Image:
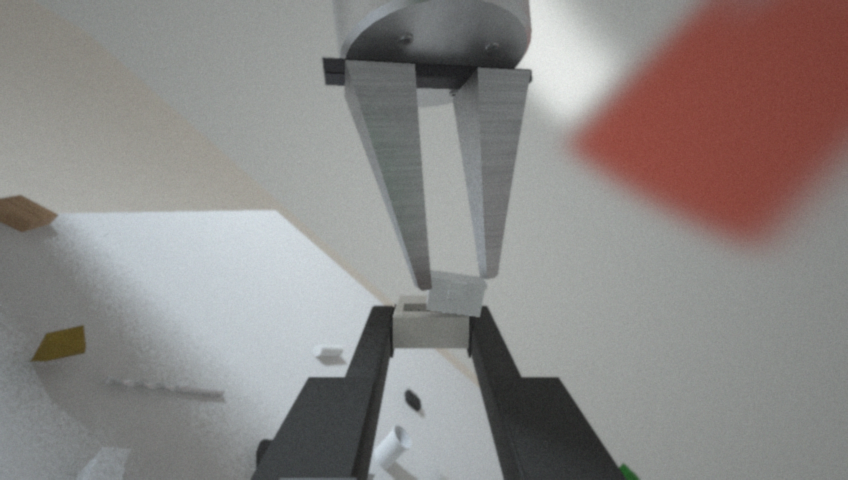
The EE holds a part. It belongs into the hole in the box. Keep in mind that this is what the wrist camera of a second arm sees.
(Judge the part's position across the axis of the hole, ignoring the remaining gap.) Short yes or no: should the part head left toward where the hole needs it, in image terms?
Yes

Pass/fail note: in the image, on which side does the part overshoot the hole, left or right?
Right

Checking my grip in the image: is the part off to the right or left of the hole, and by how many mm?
Right, 11.7 mm

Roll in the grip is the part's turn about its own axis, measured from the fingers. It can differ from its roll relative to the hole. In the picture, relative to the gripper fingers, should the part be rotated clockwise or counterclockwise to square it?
It should be rotated counterclockwise.

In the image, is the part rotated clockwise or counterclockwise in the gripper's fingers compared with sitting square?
clockwise

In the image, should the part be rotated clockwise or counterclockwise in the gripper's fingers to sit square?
counterclockwise

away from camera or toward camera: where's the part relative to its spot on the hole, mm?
toward camera, 9.2 mm

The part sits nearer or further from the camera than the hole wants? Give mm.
Nearer, 9.2 mm.

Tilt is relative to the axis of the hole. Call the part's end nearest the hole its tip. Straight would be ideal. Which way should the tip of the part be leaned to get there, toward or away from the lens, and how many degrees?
Toward the lens, 4°

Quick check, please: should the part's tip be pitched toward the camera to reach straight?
Yes

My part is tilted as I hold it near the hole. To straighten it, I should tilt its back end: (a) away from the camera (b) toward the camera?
a

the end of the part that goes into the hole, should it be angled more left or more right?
right

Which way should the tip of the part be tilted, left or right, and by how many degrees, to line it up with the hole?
Right, 8 degrees
